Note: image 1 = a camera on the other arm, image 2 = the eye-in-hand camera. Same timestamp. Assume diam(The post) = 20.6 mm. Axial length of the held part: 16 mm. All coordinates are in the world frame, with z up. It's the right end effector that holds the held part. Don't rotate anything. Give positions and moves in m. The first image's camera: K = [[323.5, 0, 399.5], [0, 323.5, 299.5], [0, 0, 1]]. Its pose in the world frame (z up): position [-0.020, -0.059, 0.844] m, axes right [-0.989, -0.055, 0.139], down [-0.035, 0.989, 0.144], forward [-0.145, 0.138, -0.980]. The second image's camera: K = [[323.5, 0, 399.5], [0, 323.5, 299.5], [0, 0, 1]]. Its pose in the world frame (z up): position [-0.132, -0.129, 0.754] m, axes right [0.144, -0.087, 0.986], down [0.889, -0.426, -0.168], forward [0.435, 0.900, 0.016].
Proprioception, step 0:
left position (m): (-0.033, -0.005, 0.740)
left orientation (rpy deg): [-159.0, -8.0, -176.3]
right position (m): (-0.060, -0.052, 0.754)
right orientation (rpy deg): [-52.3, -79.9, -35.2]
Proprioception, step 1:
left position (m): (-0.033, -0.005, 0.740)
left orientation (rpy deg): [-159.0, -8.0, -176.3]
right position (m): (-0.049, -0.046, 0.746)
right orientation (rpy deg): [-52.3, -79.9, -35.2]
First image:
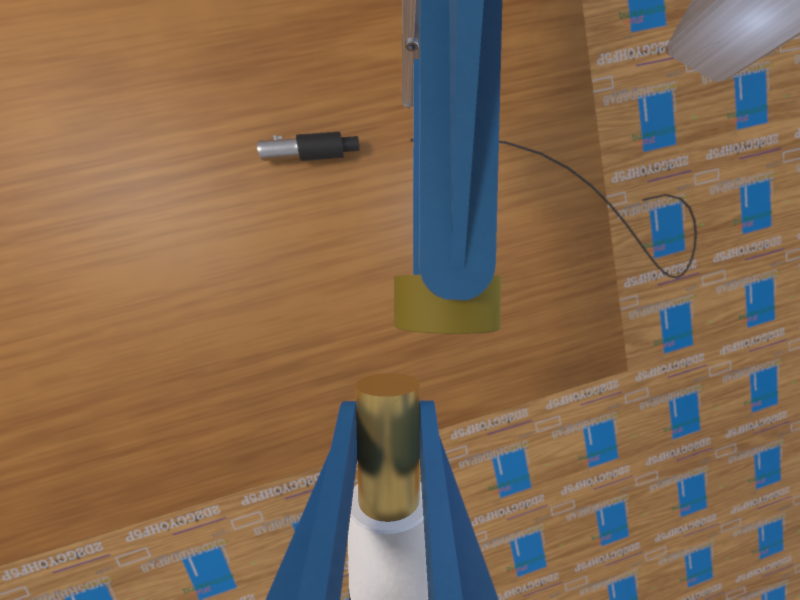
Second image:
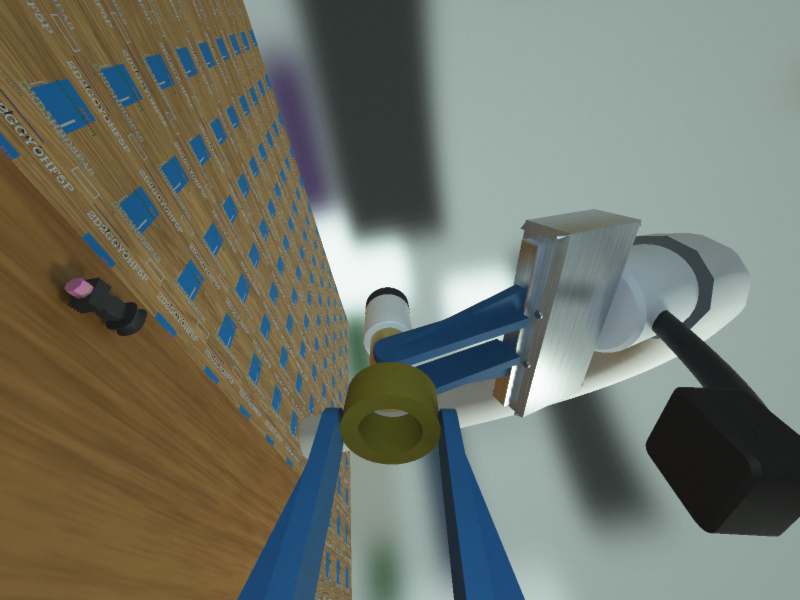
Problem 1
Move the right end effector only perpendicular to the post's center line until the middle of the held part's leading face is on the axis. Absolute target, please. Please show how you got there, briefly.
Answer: Now at (-0.049, -0.046, 0.746)
Move by (0.018, 0.001, -0.002)
x: -0.049 + 0.018 = -0.031
y: -0.046 + 0.001 = -0.045
z: 0.746 - 0.002 = 0.744
So: (-0.031, -0.045, 0.744)
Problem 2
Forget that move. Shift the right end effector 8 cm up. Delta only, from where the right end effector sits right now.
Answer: (0.000, 0.000, 0.080)
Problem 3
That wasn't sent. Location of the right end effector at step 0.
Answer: (-0.060, -0.052, 0.754)
